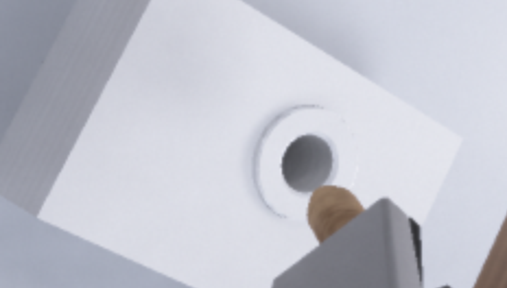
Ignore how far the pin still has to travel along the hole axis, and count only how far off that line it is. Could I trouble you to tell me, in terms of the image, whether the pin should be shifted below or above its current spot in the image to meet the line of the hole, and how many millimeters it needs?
Above, 4.6 mm
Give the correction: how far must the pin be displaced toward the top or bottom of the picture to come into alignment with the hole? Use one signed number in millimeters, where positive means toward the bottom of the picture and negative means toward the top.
-4.6 mm
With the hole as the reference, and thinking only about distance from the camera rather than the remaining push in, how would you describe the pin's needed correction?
Further from the camera
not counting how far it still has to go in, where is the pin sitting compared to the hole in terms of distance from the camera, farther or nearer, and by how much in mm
nearer, 11.1 mm
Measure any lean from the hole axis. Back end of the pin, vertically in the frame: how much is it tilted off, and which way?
12°, down
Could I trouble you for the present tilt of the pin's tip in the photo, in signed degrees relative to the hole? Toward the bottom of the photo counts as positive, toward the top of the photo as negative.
-12°
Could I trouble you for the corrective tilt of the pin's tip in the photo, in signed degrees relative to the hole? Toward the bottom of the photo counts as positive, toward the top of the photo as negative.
+12°
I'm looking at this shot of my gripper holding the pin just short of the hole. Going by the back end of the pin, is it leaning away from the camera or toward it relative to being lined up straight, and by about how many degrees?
Toward the camera, 16°
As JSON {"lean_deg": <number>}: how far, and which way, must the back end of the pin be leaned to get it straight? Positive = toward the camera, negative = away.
{"lean_deg": -16}
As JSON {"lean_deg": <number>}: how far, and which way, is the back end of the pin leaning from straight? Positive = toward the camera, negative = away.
{"lean_deg": 16}
